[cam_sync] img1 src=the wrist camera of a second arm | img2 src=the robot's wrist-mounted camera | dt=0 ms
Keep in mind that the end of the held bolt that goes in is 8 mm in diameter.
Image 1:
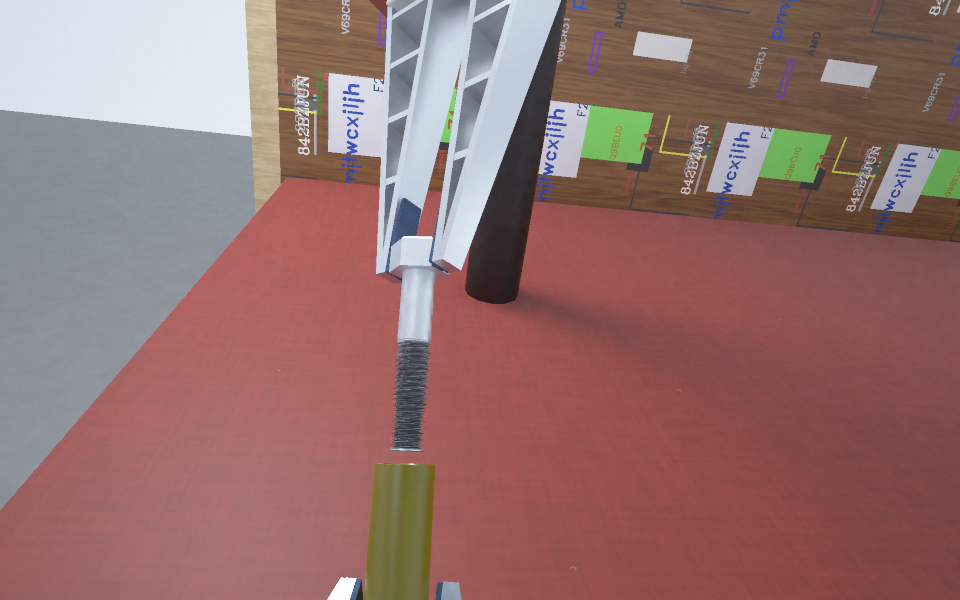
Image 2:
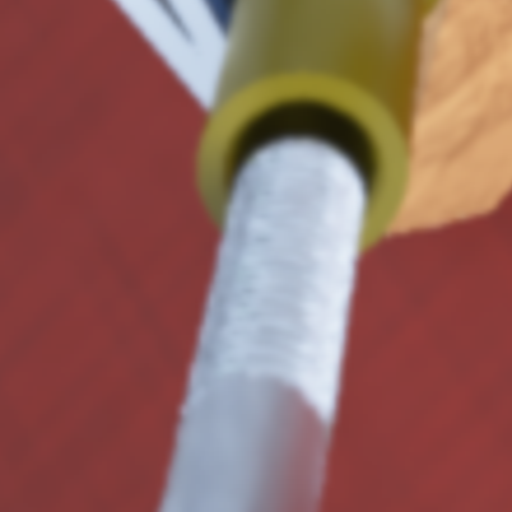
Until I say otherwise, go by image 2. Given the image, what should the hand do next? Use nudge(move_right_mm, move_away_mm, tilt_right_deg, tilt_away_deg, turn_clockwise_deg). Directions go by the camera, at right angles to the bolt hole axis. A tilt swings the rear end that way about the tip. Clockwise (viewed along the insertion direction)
nudge(0.0, -0.1, 0, 0, 0)
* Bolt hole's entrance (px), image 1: [405, 464]
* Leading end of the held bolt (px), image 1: [406, 451]
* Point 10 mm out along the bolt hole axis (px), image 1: [408, 417]
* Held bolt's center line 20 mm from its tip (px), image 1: [412, 360]
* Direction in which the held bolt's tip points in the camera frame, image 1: [-0.04, 0.97, -0.25]
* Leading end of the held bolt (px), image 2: [299, 195]
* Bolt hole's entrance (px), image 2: [303, 170]
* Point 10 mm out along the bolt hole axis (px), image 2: [288, 259]
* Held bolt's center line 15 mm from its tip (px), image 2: [272, 337]
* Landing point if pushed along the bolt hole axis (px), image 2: [303, 172]
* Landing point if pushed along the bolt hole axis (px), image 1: [405, 464]
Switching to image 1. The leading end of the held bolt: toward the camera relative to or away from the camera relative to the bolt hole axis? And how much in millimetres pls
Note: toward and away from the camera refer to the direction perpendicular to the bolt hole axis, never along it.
0.1 mm away
